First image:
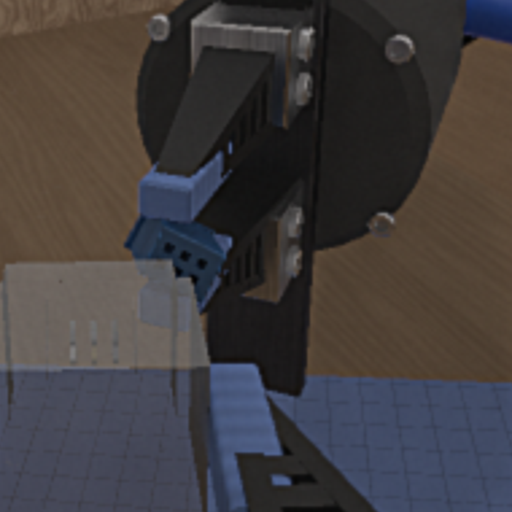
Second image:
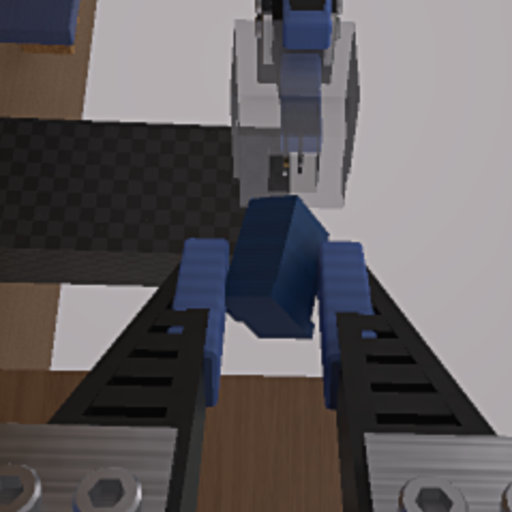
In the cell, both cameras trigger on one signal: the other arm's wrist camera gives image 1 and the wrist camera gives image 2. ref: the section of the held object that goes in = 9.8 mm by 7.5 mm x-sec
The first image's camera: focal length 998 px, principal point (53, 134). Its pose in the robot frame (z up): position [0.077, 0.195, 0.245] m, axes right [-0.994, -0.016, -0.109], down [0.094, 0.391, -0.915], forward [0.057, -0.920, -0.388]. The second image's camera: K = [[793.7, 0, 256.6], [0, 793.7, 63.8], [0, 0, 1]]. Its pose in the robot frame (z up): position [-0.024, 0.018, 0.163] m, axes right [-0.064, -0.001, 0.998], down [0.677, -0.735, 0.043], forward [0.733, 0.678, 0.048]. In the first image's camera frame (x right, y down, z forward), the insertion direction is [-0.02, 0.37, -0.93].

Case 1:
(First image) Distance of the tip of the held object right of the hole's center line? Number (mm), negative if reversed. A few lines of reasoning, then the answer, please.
Tip at (183, 265), hole at (90, 325)
Gap along the axis ≈ 15.7 mm
Pushed straight in, it lands at (196, 328)
Its miss has a component of 105.0 px right
Scale that way ≈ 8.22 px/mm
Offset = 105.0 / 8.22 = 12.8 mm
=> 12.8

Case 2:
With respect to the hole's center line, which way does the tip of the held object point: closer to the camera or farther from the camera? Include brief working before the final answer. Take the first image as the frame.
Tip at (183, 265)
10 mm back along its center line: (173, 246)
If it were straight, that would be at (176, 232)
The difference has a component of 12.9 px farther from the camera
At about 6.1 px/mm, that's 12.9 / 6.1 = 2.1 mm
Its rear end leans asin(2.1 / 10) = 12° that way, so its tip points closer to the camera
=> closer

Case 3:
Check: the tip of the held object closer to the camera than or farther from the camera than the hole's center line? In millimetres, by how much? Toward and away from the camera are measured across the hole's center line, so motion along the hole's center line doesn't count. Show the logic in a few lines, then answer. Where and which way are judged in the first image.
The first image: tip at (183, 265), hole at (90, 325)
The second image: tip at (290, 214), hole at (293, 174)
Let g be the gap along the axis, d the offset away from the first image's camera, and s the offset to the right in the first image
s ≈ 12.8 mm
In the first image it looks 7.7 mm out along the axis: 0.53 g - 0.84 d + 0.08 s = 7.7
In the second image it looks 5.5 mm out along the axis: 0.82 g - 0.07 d - 0.57 s = 5.5
Solving: g = 15.8 mm, d = 2.0 mm
=> farther, 2.0 mm

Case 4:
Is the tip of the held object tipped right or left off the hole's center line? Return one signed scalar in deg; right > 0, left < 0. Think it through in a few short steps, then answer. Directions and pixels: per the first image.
Tip at (183, 265)
10 mm back along its center line: (173, 246)
If it were straight, that would be at (176, 232)
The difference has a component of 4.7 px left
At about 6.88 px/mm, that's 4.7 / 6.88 = 0.7 mm
Its rear end leans asin(0.7 / 10) = 4° that way, so its tip points right
=> 4

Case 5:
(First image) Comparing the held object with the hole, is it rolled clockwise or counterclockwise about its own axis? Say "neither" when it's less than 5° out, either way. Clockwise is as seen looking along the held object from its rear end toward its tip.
counterclockwise

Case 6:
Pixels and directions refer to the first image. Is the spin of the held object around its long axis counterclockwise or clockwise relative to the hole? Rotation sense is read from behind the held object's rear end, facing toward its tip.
counterclockwise

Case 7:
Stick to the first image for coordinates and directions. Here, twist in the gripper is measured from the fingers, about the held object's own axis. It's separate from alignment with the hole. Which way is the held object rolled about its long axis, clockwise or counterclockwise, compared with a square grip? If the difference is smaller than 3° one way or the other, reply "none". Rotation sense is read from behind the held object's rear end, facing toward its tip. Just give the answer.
counterclockwise
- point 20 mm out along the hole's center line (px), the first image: (88, 247)
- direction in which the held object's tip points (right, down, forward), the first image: [0.02, 0.15, -0.99]
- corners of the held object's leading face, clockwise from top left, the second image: (250, 196), (298, 193), (330, 232), (283, 234)
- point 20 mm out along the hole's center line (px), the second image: (293, 288)
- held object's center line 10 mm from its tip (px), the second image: (273, 281)
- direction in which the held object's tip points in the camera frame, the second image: [0.24, -0.74, 0.62]
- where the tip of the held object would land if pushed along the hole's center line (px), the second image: (290, 124)
